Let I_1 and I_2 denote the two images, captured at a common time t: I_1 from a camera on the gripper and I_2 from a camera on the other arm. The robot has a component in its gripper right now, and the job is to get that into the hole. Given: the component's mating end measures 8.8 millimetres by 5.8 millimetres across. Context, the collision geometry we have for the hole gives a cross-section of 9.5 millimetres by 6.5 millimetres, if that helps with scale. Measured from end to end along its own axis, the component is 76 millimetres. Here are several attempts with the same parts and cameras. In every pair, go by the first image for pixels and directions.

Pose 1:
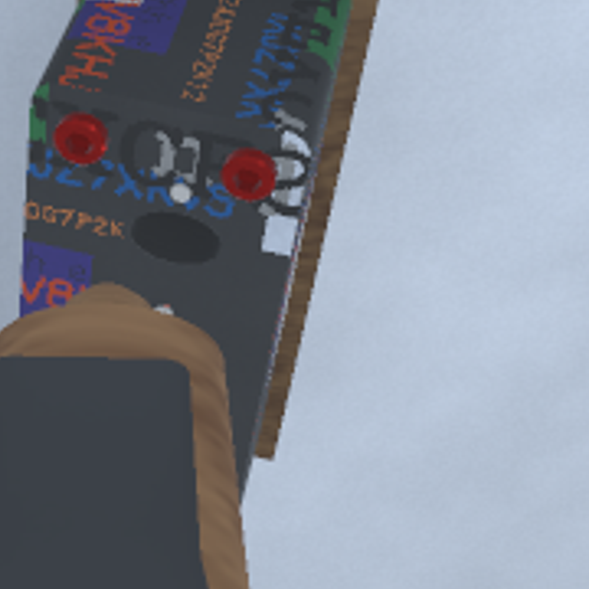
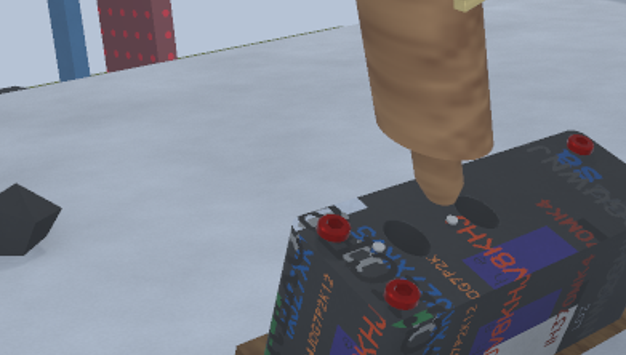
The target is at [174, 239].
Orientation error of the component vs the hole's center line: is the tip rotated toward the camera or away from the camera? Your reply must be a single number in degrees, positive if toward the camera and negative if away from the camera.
-19
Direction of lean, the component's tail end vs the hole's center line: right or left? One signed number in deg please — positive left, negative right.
-9
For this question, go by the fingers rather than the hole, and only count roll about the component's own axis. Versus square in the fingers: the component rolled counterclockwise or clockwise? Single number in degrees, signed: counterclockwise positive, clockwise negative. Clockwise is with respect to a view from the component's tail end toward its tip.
-2
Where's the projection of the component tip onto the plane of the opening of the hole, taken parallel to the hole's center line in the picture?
[135, 228]

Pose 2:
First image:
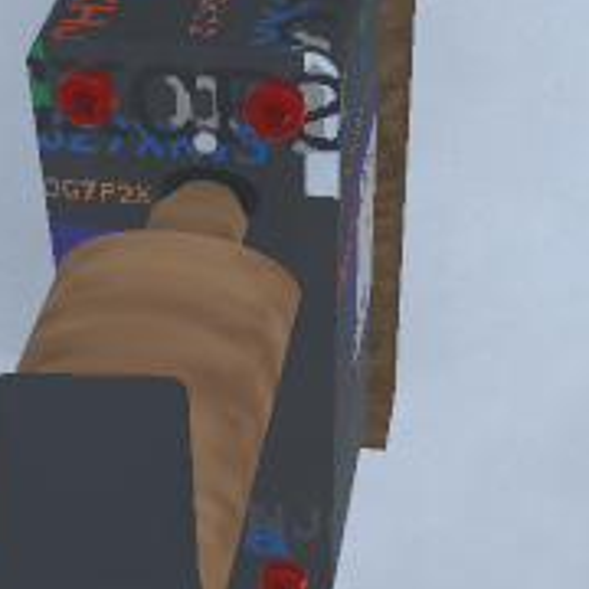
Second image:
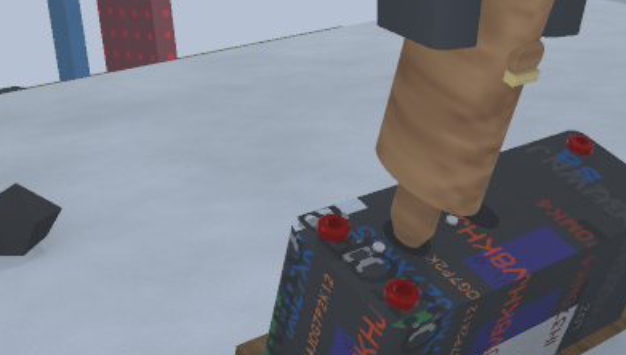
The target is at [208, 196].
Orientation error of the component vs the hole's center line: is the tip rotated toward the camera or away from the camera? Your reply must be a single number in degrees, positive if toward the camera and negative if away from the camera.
0
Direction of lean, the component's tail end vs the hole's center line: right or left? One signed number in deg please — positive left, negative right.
0
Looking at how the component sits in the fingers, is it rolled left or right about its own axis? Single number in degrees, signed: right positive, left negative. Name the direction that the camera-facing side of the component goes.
-6
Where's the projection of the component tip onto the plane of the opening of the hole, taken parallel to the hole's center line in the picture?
[207, 195]

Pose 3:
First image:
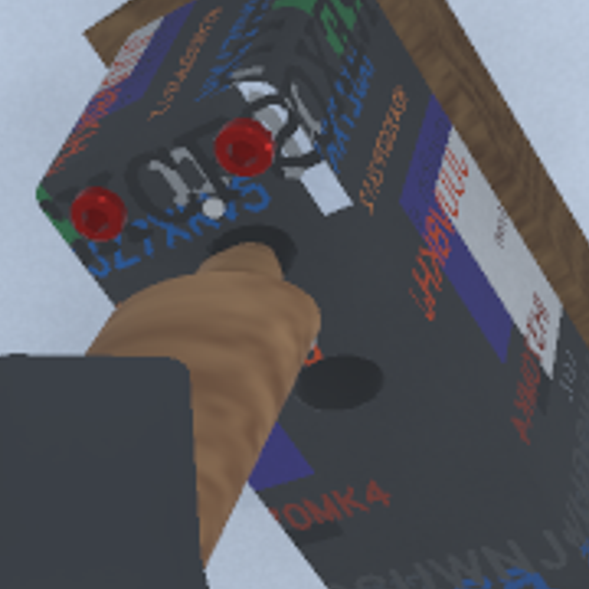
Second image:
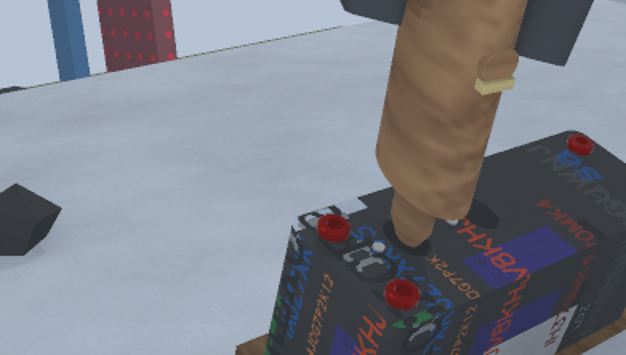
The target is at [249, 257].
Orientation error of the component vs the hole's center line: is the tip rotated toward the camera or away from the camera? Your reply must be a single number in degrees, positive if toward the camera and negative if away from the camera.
-3
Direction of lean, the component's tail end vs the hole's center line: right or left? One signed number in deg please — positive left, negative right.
5
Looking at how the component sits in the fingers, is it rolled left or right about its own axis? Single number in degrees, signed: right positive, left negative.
-29
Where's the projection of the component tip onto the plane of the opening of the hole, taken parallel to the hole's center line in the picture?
[249, 257]

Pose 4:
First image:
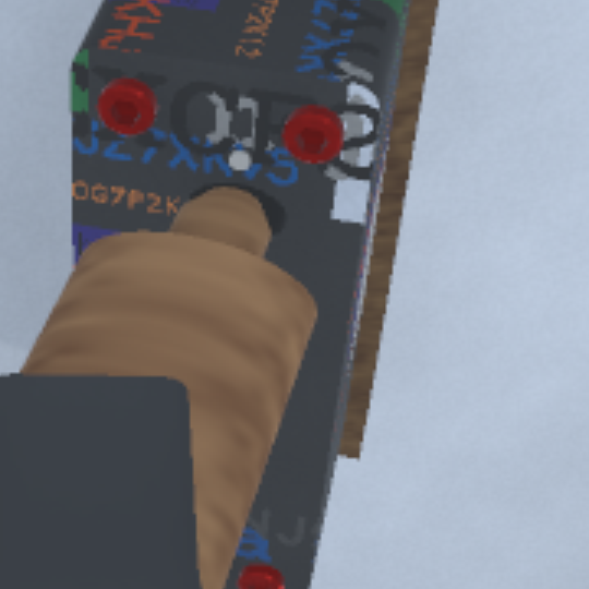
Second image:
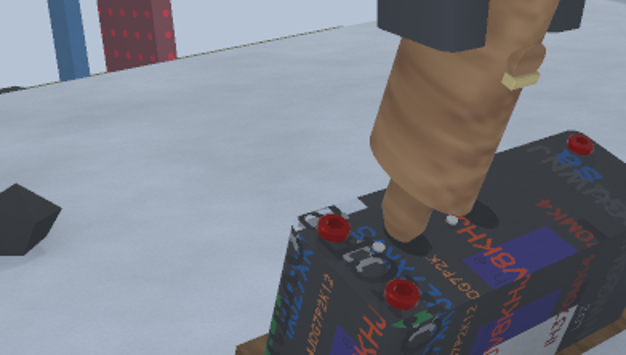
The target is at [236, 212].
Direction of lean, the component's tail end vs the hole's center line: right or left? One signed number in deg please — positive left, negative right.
4
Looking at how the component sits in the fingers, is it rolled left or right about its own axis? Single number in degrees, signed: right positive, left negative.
0
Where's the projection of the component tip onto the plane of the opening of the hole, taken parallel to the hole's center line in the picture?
[237, 189]

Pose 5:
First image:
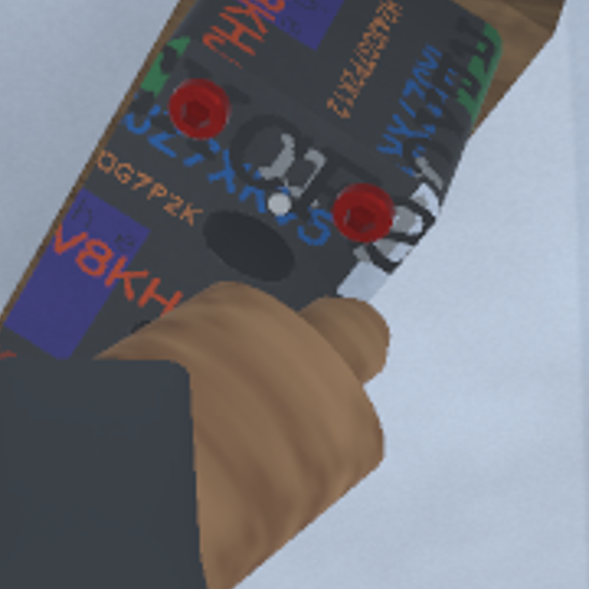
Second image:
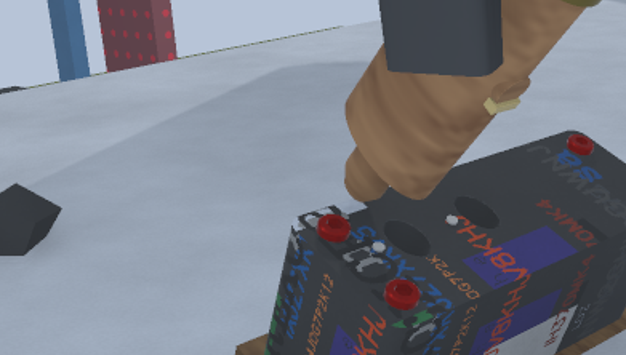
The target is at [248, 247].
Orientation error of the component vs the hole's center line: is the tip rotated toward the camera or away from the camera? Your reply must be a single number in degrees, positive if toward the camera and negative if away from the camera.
-3
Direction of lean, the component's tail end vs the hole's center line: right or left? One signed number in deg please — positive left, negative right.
20
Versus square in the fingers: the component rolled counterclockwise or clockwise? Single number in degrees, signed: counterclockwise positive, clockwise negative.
-21
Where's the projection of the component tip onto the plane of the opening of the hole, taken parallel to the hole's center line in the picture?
[370, 315]

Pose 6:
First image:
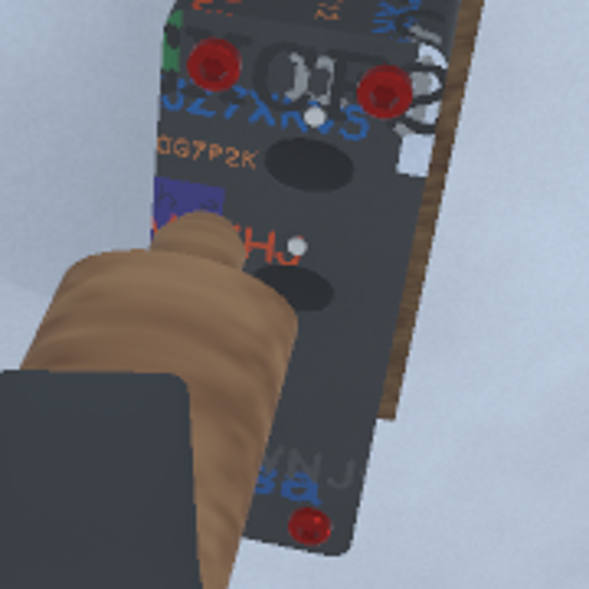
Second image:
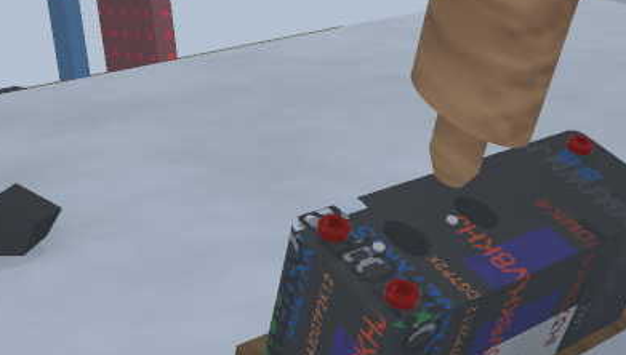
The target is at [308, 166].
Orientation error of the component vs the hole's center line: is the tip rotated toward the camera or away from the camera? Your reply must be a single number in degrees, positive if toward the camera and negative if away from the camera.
-3
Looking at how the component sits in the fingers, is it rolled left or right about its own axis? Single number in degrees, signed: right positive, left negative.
0
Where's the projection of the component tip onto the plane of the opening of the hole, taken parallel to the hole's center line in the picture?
[243, 122]
